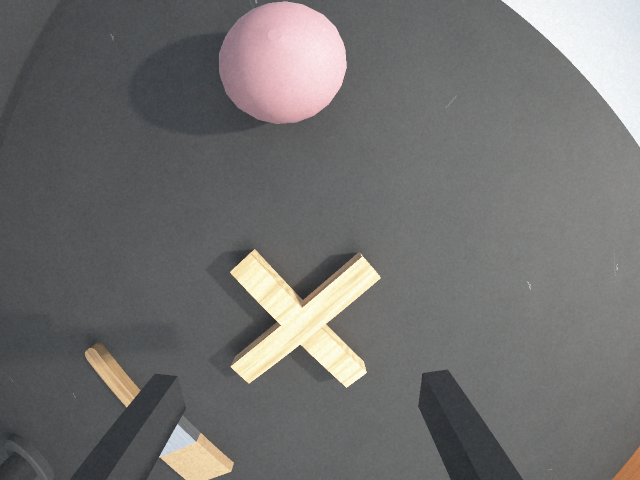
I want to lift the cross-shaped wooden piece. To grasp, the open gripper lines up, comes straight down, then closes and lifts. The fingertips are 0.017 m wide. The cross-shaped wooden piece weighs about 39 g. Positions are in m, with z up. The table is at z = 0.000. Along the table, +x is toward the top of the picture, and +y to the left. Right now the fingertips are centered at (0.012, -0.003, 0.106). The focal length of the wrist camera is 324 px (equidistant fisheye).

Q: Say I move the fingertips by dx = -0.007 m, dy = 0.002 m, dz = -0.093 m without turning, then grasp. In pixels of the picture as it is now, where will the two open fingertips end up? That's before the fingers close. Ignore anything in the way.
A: (231, 322) and (375, 318)

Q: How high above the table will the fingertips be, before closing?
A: 0.013 m

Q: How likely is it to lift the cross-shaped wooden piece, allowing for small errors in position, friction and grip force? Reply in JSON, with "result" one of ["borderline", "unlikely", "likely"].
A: {"result": "borderline"}
